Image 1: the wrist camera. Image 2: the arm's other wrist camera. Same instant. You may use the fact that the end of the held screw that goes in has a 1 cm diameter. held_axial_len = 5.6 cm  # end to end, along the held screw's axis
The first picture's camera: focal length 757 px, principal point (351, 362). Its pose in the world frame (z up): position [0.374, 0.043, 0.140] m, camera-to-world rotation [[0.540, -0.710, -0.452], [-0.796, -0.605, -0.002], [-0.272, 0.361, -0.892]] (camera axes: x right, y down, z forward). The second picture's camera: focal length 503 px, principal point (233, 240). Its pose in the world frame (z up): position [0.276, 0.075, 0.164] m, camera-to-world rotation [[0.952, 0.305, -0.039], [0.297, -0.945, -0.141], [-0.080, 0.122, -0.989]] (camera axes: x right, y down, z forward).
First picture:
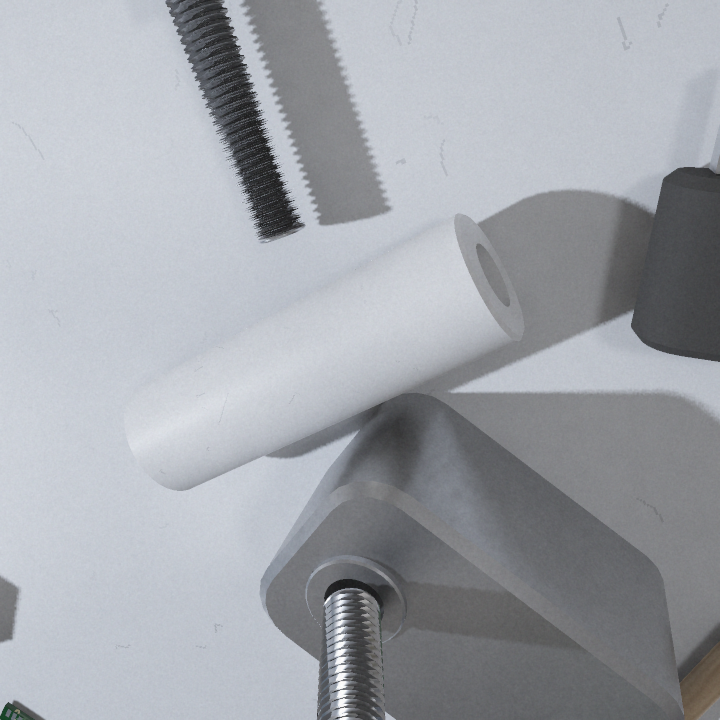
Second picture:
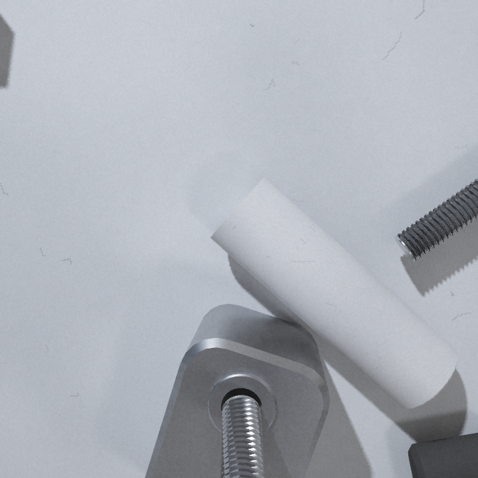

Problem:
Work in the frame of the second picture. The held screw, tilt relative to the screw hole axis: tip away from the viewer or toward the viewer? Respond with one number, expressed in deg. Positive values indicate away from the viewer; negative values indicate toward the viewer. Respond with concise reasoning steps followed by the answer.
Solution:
Tip at (241, 409)
20 mm back along its center line: (242, 472)
If it were straight, that would be at (235, 451)
The difference has a component of 21.3 px away from the viewer
At about 4.28 px/mm, that's 21.3 / 4.28 = 5.0 mm
Its back end leans asin(5.0 / 20) = 14° that way, so its tip points toward the viewer
So: -14

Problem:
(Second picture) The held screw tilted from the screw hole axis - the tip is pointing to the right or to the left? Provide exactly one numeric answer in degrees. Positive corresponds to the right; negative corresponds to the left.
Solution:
-6

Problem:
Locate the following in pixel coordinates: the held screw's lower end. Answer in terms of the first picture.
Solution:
(351, 610)

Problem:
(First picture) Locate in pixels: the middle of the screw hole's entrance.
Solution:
(353, 604)

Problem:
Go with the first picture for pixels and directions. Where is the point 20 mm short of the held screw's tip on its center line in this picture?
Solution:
(351, 704)

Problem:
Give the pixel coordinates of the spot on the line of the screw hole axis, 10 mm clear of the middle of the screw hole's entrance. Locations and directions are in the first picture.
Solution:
(337, 645)

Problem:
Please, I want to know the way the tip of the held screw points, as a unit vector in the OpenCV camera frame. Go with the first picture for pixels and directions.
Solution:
[0.00, -0.38, 0.93]

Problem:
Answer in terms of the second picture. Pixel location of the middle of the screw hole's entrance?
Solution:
(241, 407)

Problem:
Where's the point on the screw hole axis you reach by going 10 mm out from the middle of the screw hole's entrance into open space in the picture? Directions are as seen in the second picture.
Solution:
(238, 426)

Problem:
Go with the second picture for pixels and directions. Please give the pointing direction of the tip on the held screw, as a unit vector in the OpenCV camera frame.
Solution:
[0.00, -0.38, 0.93]

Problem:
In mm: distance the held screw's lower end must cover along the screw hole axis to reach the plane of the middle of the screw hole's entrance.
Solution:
1.4 mm

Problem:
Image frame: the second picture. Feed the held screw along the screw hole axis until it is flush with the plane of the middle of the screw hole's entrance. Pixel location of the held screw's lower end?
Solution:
(241, 407)

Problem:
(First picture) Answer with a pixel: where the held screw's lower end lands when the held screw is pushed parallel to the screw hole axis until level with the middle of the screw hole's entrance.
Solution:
(353, 604)

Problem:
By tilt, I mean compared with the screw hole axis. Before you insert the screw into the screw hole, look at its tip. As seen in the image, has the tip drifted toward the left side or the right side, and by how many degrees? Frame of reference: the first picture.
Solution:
The left side, 15 degrees

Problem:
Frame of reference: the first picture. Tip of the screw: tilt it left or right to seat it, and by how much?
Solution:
Right by 15°
